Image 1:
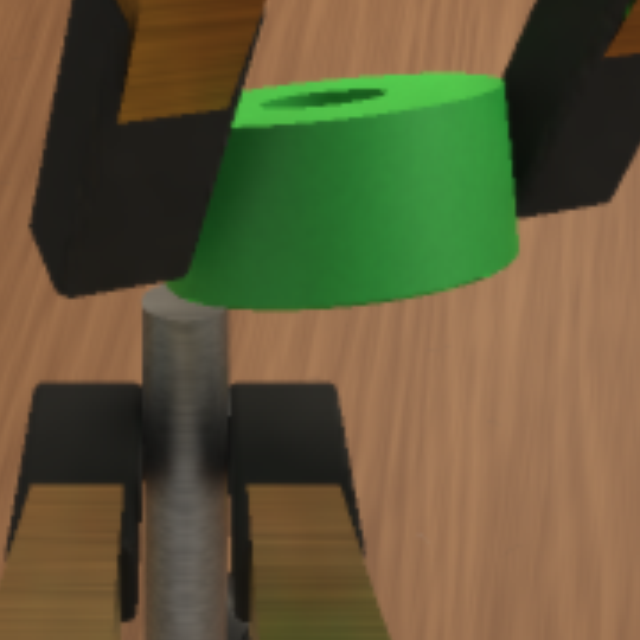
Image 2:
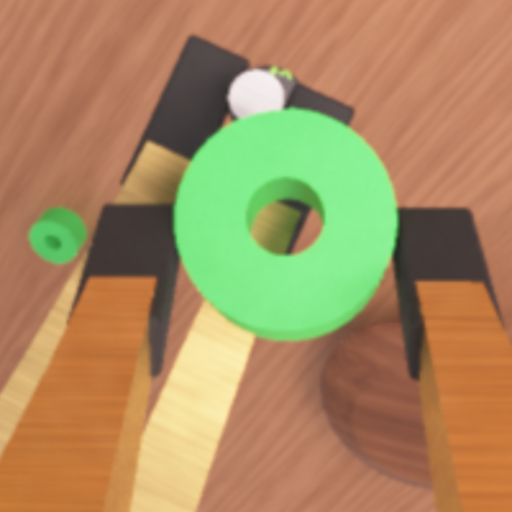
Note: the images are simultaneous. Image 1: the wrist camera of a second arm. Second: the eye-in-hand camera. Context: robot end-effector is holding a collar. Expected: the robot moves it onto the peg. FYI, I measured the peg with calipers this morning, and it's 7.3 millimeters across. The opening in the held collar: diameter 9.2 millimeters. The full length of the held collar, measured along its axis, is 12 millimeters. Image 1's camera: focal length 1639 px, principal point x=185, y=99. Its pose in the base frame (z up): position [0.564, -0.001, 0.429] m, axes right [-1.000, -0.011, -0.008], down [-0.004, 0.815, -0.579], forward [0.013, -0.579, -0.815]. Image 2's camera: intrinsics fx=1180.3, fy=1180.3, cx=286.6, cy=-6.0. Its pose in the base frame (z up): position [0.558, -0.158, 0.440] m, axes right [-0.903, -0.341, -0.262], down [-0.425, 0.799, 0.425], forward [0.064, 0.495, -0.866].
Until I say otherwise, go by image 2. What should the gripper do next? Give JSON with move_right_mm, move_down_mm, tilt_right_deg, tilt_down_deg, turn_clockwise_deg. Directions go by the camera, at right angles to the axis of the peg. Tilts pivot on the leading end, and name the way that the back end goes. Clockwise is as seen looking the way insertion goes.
{"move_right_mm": -4.4, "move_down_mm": -17.5, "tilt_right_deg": 0, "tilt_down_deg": 15, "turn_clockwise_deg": 0}
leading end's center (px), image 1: x=340, y=266
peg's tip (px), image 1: x=185, y=300
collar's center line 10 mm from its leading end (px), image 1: x=326, y=131
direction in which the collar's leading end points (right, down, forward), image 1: [0.11, 0.99, 0.10]
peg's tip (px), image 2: x=256, y=97
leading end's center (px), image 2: x=287, y=235
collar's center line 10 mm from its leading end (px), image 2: x=285, y=220
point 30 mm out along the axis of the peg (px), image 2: x=244, y=90
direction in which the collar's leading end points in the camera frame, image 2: [0.02, 0.37, 0.93]
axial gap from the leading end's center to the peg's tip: 9.7 mm
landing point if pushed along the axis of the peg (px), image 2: x=288, y=228
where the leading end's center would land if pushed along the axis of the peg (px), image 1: x=336, y=384
